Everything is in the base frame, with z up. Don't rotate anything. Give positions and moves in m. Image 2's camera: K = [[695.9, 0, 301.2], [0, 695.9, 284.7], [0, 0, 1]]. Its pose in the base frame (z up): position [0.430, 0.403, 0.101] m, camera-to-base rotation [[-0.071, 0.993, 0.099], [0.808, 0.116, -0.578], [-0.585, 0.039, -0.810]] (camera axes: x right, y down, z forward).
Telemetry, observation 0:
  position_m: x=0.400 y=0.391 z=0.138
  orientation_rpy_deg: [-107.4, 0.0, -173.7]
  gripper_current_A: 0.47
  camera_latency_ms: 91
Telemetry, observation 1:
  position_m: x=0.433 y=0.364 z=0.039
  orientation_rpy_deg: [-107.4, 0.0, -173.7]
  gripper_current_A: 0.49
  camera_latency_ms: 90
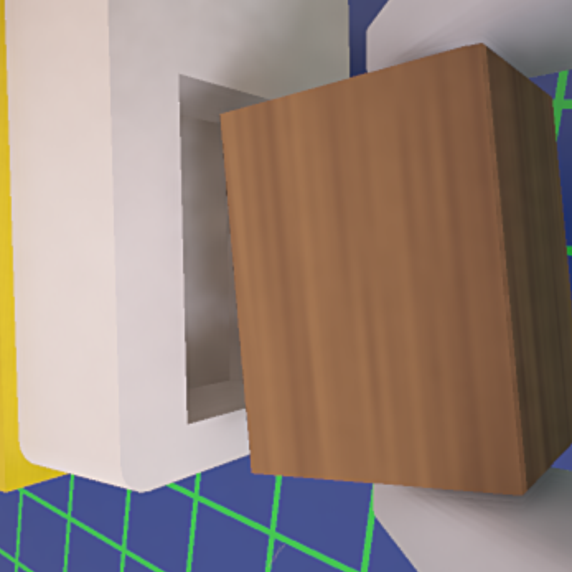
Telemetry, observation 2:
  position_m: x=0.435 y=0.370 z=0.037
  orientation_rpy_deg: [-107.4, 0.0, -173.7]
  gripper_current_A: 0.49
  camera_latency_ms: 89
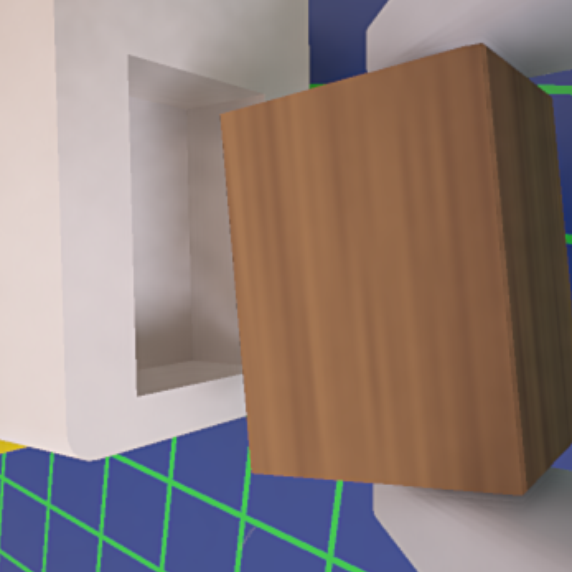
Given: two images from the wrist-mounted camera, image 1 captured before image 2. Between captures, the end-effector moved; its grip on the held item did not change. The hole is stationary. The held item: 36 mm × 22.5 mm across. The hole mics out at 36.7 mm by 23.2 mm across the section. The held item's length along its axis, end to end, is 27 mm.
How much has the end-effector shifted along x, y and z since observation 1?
x=0.002 y=0.006 z=-0.002
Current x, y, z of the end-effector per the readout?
x=0.435 y=0.370 z=0.037
